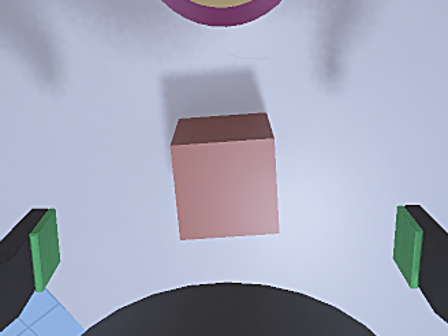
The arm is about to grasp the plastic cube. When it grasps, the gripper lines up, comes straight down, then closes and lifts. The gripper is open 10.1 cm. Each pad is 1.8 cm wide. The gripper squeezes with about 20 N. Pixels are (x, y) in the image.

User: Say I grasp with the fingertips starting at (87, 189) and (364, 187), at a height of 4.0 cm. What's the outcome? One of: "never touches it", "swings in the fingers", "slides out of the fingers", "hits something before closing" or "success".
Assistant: never touches it
